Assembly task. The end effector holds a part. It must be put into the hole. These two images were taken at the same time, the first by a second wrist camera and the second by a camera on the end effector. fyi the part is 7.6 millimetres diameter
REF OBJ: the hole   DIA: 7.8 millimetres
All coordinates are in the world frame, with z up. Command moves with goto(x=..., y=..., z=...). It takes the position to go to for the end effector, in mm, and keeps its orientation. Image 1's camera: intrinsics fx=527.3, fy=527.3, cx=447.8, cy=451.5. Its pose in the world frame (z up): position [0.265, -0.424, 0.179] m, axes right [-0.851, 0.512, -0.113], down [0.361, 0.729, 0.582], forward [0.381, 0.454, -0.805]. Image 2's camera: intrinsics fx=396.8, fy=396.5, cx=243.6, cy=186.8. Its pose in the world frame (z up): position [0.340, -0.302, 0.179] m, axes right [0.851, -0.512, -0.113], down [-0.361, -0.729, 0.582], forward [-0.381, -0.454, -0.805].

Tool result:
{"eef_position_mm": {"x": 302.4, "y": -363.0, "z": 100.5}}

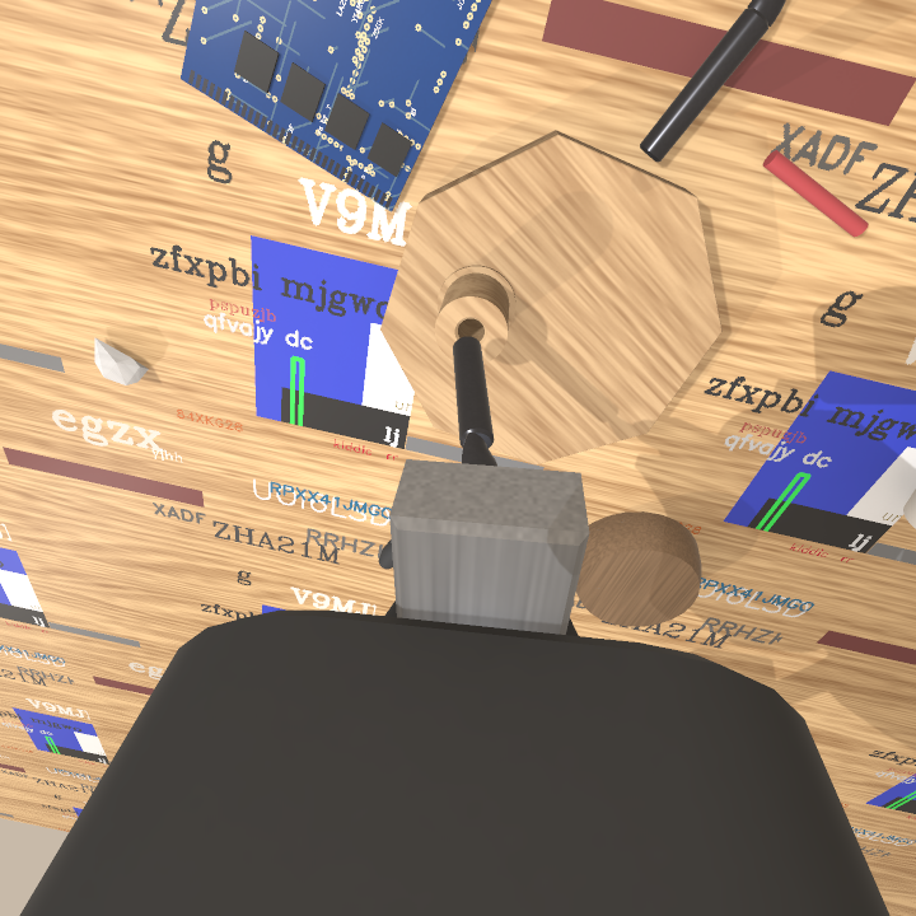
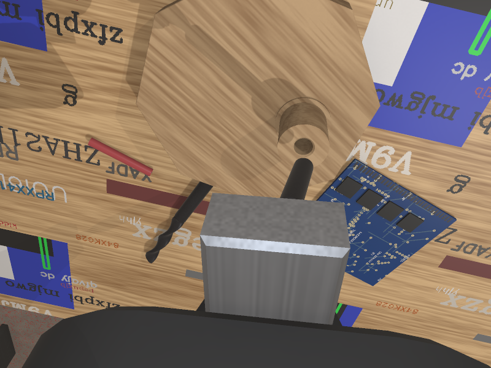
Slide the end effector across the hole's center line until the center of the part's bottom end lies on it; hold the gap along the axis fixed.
goto(x=302.9, y=-361.9, z=100.5)
